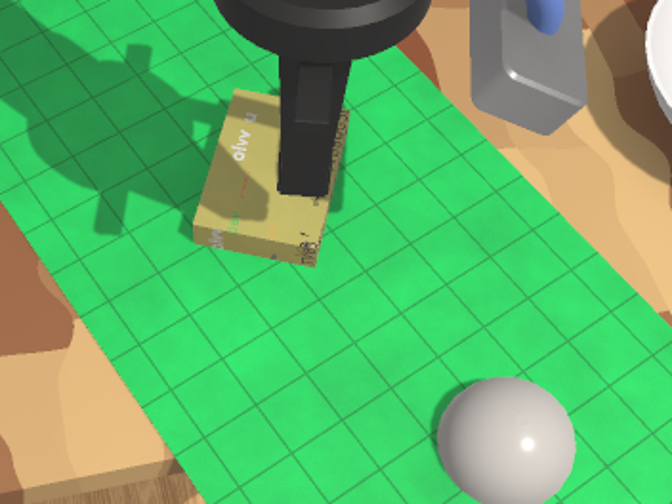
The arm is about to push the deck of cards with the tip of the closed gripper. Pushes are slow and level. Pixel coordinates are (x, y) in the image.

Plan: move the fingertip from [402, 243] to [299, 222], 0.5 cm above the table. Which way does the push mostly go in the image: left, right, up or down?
left

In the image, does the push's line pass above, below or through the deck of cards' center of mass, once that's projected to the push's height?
Below it

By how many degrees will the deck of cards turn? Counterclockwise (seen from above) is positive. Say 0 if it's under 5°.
-18
